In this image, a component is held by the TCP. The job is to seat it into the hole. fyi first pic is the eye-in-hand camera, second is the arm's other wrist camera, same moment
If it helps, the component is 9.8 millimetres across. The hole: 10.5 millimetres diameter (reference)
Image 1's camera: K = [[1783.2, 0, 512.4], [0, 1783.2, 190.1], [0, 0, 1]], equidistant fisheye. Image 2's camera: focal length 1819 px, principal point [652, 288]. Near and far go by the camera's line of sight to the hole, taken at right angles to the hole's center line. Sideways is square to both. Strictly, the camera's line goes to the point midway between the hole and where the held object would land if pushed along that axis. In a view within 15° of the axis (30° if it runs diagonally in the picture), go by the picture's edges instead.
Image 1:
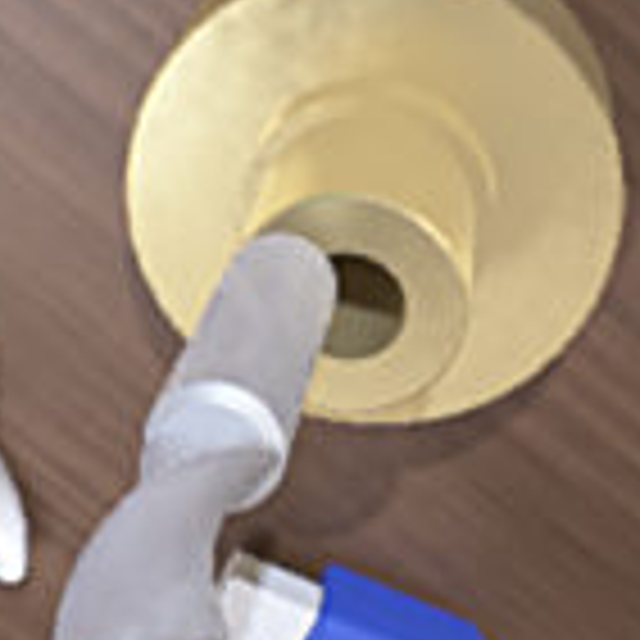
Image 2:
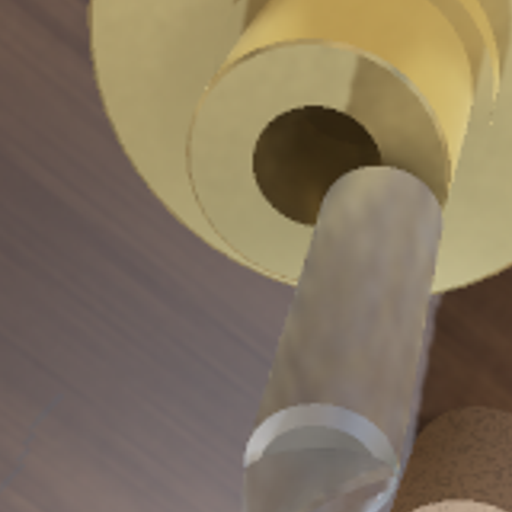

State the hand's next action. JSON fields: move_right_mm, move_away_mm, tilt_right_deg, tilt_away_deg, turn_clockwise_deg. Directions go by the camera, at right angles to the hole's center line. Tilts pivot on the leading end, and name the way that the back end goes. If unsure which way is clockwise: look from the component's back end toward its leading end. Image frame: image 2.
{"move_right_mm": -6.2, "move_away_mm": -0.8, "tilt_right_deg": -3, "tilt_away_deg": -5, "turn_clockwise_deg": 0}
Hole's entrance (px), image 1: [347, 307]
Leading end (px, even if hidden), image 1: [281, 283]
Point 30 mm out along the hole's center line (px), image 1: [311, 483]
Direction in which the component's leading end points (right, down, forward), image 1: [0.01, -0.28, 0.96]
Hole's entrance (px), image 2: [317, 167]
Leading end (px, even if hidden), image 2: [383, 214]
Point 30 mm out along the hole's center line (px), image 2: [243, 331]
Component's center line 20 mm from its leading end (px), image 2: [350, 347]
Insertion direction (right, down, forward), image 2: [0.00, -0.42, 0.91]
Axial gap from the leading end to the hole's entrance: 0.002 m
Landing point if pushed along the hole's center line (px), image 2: [386, 204]
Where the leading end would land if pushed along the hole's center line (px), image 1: [284, 273]

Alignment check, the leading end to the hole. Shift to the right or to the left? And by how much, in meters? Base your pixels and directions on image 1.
Right, 0.006 m

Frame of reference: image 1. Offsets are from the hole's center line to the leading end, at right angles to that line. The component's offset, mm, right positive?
-6 mm
